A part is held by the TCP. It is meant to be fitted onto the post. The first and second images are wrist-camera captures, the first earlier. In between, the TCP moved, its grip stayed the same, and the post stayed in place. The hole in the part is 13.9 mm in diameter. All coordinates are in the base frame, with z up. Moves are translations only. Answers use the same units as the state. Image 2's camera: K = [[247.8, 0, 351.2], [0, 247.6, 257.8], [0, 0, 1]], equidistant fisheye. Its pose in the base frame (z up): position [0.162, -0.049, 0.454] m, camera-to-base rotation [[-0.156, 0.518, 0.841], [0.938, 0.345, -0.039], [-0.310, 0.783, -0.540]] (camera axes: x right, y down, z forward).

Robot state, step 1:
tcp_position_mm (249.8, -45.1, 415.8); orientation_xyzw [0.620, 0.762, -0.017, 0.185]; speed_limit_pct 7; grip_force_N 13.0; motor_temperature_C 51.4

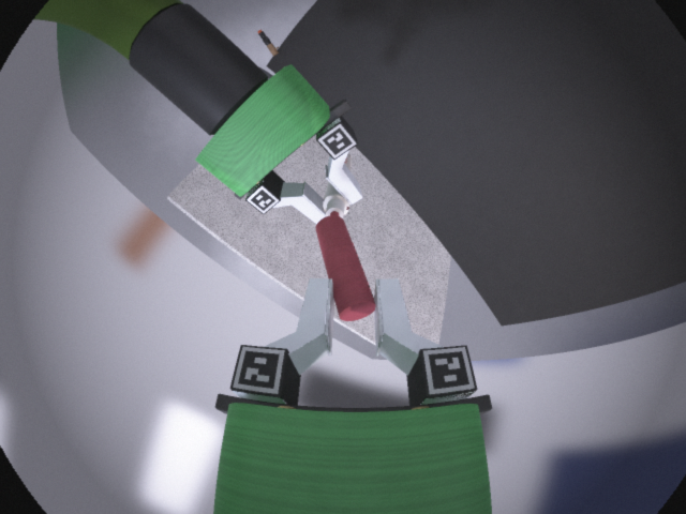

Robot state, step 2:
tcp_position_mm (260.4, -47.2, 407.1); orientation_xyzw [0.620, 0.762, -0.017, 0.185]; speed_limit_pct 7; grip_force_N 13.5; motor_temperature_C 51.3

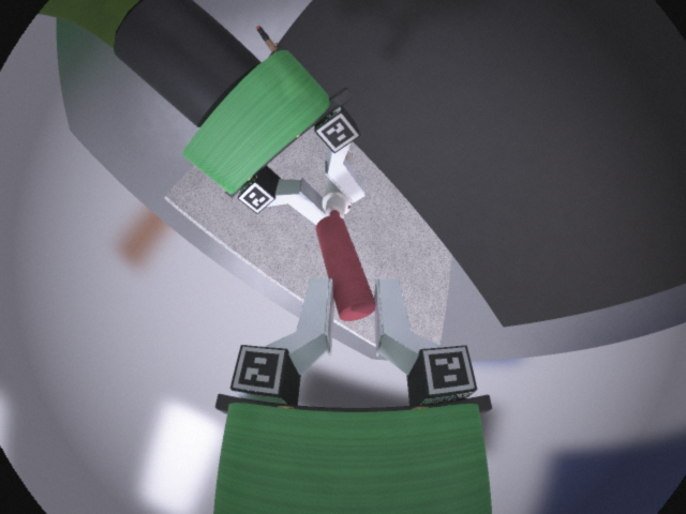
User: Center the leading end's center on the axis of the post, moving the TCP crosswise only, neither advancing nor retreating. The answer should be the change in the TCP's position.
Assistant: (-0.3, 1.4, -0.5)
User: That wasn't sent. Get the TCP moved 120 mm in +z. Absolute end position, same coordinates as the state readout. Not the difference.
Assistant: (260.4, -47.2, 527.1)
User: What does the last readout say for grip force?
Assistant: 13.5 N
